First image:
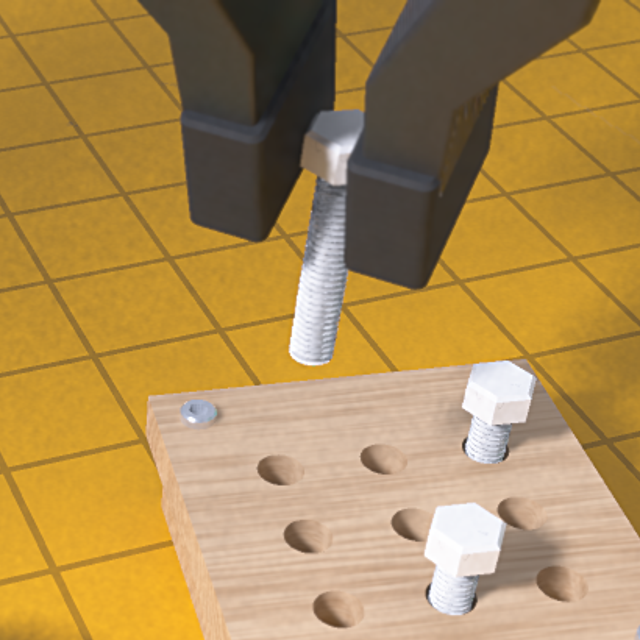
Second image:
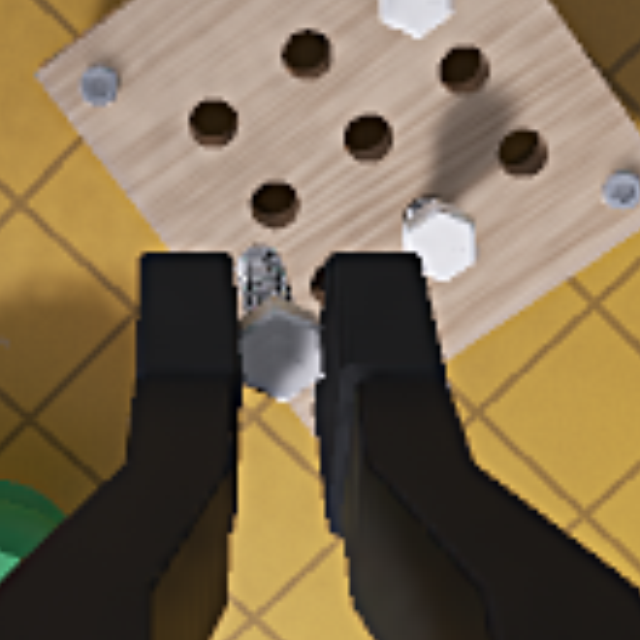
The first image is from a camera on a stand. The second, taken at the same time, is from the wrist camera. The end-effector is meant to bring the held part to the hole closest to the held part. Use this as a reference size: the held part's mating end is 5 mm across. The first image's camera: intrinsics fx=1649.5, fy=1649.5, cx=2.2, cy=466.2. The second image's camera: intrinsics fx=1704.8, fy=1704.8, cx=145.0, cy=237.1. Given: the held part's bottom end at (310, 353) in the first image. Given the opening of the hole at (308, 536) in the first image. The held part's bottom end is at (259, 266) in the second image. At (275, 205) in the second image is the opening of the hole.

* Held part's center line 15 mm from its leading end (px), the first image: (330, 240)
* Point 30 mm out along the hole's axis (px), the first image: (339, 337)
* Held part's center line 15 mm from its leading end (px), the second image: (269, 310)
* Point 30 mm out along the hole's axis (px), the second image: (290, 277)
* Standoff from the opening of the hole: 2.67 cm
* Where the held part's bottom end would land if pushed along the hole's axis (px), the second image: (249, 203)
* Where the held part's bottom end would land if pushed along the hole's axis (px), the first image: (285, 527)
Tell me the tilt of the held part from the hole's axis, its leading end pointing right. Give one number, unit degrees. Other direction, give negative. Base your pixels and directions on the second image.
-1
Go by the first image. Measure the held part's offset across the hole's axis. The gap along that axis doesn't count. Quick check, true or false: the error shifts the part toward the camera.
False
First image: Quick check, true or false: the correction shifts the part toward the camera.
True
